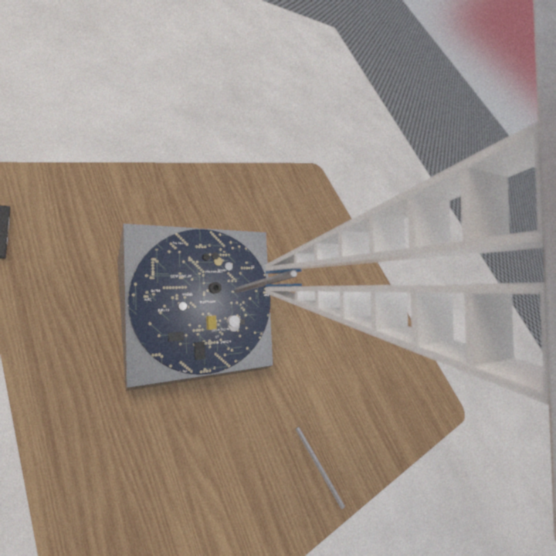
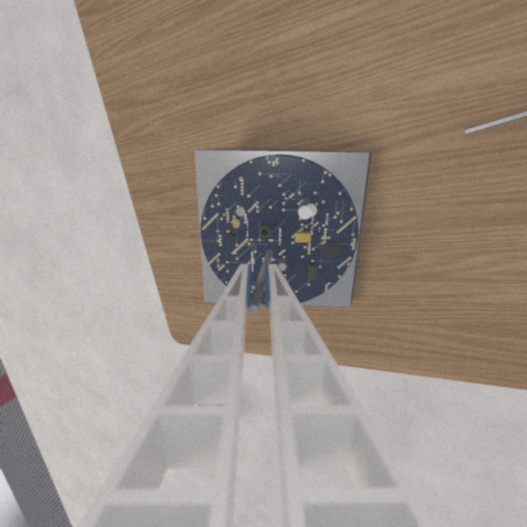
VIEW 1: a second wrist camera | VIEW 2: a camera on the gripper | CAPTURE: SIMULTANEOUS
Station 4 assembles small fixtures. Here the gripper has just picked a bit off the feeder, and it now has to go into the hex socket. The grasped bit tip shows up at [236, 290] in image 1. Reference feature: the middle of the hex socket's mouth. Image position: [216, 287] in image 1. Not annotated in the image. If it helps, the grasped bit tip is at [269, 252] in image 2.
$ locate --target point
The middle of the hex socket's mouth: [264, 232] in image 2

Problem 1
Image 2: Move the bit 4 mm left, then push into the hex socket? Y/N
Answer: No. Swing the bit's back end 4° right, pivoting on its tip. Then make that move, and guide it straight in.
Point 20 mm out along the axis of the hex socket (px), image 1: [227, 285]
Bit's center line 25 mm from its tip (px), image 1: [257, 284]
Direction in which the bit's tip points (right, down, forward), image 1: [-0.52, 0.15, 0.84]
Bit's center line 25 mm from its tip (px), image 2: [264, 271]
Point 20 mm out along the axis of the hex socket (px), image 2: [263, 243]
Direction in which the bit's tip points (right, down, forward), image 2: [0.11, -0.35, 0.93]
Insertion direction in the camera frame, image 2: [0.05, -0.38, 0.92]
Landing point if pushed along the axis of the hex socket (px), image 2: [271, 232]
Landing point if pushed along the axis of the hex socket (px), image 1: [216, 293]
